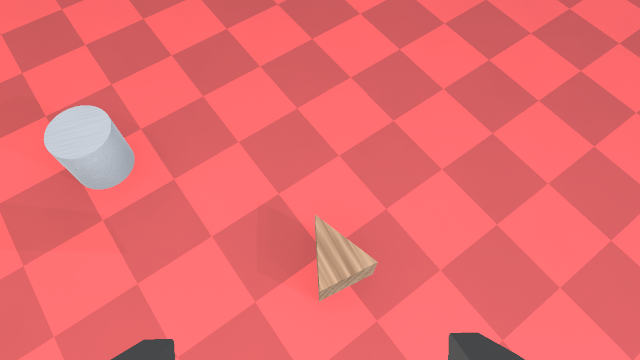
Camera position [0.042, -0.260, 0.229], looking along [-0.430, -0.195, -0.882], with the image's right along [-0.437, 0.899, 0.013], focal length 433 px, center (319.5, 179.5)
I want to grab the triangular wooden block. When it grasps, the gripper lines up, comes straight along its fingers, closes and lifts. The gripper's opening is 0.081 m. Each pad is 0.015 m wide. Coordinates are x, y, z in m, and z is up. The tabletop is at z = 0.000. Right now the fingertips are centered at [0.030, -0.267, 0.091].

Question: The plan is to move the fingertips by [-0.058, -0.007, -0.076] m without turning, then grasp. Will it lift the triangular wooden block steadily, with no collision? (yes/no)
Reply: yes

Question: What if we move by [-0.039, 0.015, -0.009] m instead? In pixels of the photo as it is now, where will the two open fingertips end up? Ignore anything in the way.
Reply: [283, 273] and [515, 269]

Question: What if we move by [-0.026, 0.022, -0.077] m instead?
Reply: [293, 345] and [465, 342]
